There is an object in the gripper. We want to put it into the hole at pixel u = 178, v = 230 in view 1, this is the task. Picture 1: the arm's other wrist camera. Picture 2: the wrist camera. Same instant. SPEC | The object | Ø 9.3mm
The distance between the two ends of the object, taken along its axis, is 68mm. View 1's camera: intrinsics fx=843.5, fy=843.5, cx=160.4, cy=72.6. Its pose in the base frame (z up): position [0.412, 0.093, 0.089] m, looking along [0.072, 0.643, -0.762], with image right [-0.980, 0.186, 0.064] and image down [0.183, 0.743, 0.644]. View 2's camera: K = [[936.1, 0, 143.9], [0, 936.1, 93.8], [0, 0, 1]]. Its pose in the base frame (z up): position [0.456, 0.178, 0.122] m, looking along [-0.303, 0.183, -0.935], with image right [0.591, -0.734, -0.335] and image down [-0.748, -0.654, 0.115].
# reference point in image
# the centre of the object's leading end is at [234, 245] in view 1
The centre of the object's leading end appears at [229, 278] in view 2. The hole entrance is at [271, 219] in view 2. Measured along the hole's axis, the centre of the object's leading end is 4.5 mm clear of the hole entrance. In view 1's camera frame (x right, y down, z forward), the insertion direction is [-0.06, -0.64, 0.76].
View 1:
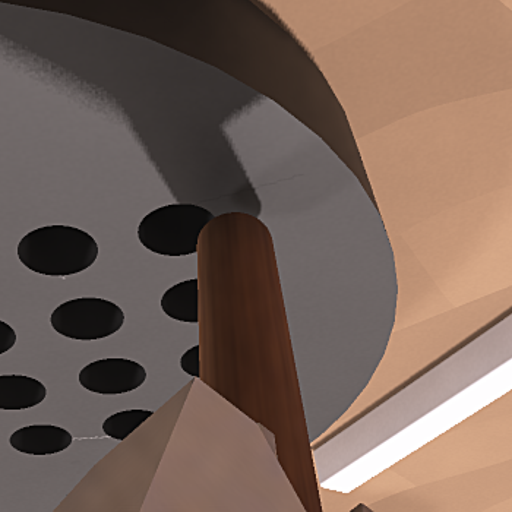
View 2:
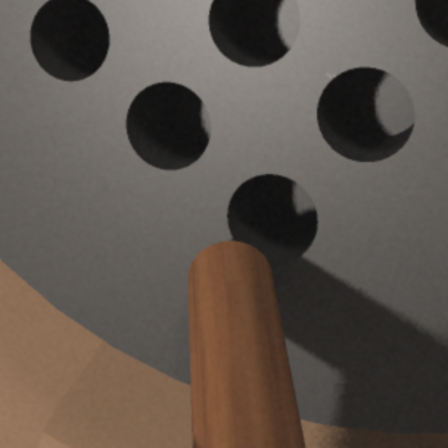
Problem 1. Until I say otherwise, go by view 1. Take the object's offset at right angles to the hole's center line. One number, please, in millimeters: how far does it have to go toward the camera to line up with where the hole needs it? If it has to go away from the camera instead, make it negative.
-1.3 mm

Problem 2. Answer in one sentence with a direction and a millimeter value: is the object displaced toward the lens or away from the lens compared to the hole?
It is displaced 1.3 mm toward the lens.
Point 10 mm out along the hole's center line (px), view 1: [184, 296]

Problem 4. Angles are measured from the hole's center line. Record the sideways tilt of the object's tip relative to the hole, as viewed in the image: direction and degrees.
Right, 3°

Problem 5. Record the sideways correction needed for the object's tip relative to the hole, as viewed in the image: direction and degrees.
Left, 3°
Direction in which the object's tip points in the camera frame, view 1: [0.03, -0.33, 0.94]
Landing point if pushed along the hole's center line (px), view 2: [239, 266]

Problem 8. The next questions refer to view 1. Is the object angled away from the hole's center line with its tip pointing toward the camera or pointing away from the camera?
Away

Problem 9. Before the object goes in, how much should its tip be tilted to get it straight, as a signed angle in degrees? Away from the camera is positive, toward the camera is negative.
-21°
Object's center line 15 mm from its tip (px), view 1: [242, 320]
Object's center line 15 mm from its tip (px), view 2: [238, 360]

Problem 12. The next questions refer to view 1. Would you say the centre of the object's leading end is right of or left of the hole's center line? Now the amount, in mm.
6.8 mm right

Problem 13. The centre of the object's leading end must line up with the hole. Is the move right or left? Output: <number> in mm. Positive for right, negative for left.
-6.8
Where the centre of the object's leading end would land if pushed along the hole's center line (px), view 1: [230, 217]
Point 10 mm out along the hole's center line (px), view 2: [251, 242]
